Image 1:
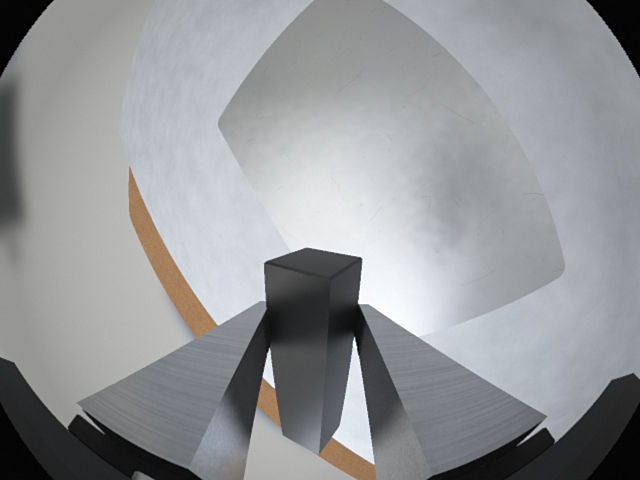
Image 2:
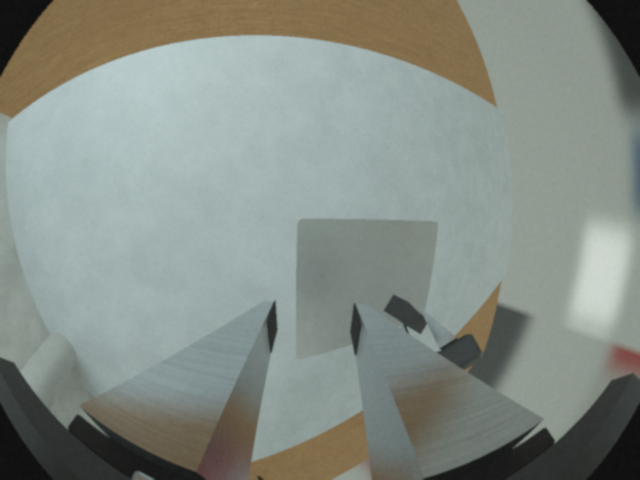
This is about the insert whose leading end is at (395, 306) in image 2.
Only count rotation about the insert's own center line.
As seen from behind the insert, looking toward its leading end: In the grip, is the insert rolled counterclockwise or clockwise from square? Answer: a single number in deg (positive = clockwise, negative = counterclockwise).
31

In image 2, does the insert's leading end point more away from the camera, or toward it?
toward

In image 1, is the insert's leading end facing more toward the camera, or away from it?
away
